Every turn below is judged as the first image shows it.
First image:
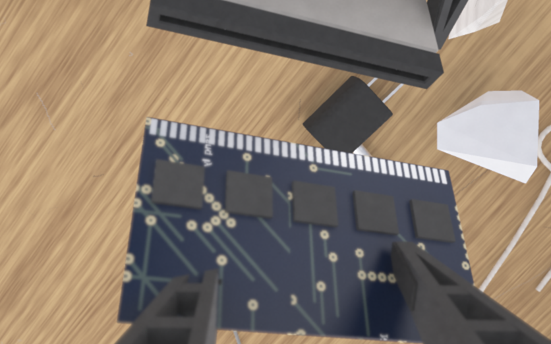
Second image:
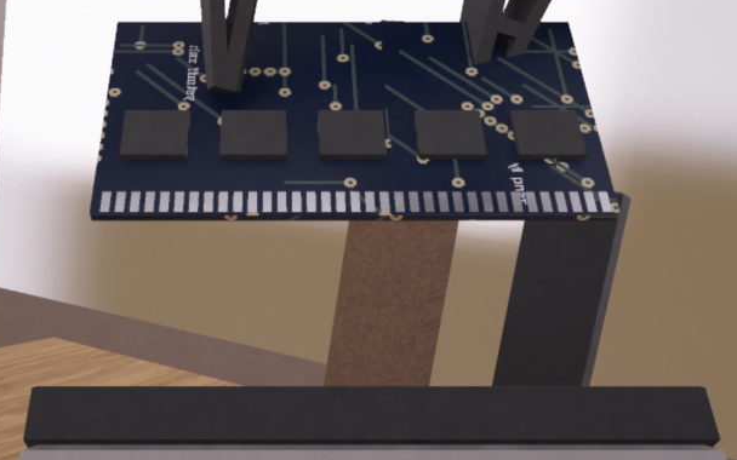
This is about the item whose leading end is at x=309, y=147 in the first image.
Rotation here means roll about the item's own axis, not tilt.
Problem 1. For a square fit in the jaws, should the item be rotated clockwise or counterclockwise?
counterclockwise
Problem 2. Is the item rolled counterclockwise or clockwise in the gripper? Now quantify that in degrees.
clockwise, 18 deg
